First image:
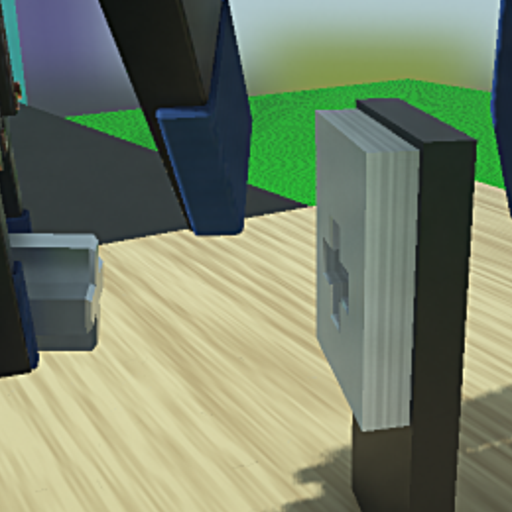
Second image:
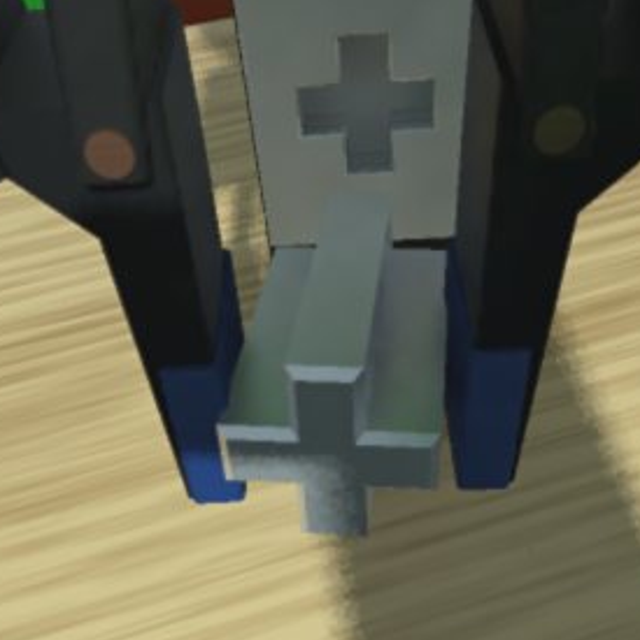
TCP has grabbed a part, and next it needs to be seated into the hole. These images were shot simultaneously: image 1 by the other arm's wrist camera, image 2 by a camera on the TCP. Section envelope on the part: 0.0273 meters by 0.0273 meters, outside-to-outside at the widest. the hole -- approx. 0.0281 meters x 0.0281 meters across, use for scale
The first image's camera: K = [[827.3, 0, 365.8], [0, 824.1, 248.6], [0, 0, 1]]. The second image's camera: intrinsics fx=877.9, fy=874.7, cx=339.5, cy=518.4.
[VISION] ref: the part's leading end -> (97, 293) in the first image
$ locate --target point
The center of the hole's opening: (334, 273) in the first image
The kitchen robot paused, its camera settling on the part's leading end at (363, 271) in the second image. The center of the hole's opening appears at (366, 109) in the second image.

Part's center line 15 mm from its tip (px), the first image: (33, 292)
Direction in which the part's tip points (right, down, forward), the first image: [0.98, 0.02, 0.20]
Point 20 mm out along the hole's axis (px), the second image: (365, 154)
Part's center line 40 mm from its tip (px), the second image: (335, 426)
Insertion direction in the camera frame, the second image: [0.03, -0.75, 0.66]
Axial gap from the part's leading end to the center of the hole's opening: 59.8 mm
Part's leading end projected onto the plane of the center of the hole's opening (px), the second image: (366, 109)
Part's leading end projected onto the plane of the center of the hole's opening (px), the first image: (334, 273)
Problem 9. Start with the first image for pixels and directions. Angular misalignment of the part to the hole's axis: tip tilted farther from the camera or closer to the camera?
Closer
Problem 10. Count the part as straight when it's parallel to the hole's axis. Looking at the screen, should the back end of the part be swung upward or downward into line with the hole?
downward
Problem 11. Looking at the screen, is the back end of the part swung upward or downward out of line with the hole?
upward
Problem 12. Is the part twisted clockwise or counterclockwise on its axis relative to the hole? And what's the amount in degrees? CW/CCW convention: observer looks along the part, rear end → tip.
Clockwise, 2°
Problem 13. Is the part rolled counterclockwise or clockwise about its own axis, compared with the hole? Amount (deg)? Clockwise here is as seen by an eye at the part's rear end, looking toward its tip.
Clockwise, 2°
